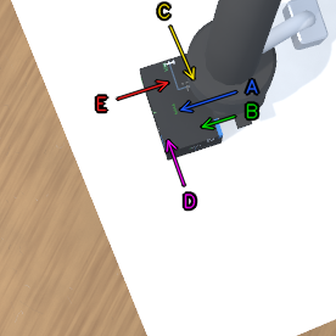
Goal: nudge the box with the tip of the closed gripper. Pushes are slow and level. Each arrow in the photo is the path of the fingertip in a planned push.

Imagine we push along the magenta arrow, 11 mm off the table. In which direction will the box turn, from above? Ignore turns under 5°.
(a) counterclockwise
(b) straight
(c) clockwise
c
